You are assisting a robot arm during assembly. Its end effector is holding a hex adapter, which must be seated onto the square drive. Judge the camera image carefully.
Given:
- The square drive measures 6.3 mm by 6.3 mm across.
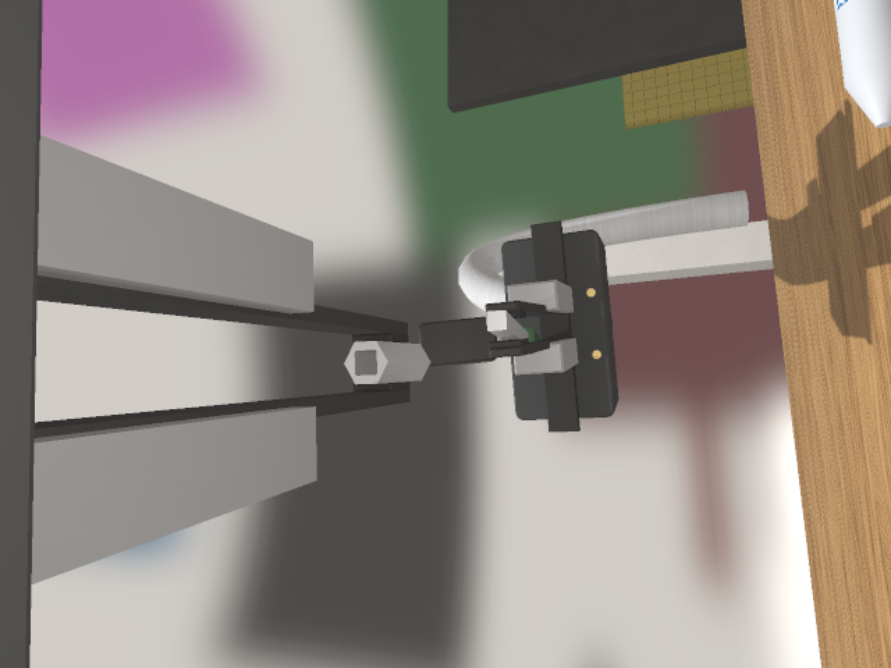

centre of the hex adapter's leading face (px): [411, 362]
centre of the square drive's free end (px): [496, 320]
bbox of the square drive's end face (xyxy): [486, 309, 507, 331]
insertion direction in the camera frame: [0.23, 0.10, 0.97]
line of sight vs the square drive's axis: 11°
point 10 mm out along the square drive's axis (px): [491, 316]
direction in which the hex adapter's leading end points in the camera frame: [0.34, 0.05, 0.94]

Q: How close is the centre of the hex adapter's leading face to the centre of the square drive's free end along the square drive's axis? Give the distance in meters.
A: Hard to tell when looking along the axis: probably 0.0000 to 0.0170 m. A side view would help.
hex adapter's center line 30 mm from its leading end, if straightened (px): [378, 357]
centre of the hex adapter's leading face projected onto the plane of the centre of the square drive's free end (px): [413, 362]

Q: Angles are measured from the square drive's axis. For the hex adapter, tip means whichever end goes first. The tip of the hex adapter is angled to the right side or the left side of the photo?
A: It is angled to the right side.

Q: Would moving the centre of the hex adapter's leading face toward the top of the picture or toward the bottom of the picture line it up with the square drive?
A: up

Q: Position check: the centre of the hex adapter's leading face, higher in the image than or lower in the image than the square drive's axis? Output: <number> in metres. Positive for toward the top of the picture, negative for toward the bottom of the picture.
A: -0.0131

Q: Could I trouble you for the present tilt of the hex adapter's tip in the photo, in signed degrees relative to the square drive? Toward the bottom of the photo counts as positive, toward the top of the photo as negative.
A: -3°
